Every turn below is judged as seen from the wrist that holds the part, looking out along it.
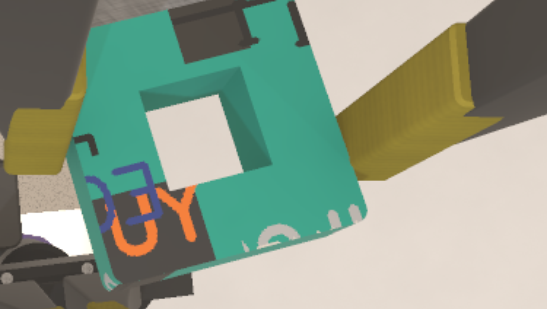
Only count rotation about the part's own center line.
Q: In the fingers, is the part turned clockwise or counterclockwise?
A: Counterclockwise
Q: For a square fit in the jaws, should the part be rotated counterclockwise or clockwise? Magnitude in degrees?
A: Clockwise, 16 degrees
